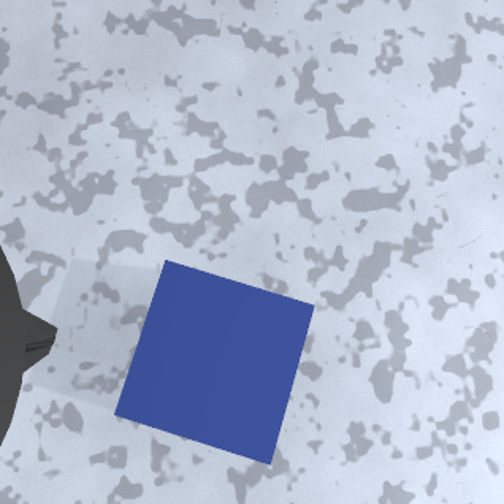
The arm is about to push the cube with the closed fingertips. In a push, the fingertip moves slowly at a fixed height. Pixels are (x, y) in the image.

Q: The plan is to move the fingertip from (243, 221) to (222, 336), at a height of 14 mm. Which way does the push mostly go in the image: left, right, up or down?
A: down

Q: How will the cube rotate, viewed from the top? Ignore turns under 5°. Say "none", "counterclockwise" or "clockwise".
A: none
